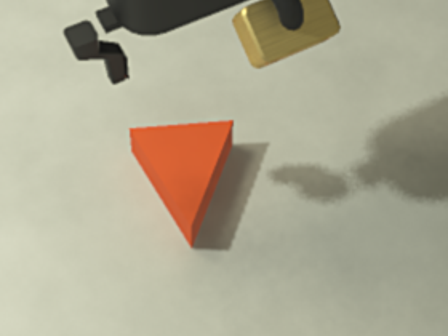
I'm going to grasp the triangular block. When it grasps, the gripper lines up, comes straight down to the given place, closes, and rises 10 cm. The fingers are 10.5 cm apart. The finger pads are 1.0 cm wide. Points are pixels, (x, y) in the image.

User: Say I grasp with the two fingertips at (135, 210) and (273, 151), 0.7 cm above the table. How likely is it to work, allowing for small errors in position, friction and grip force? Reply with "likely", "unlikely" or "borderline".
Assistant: borderline
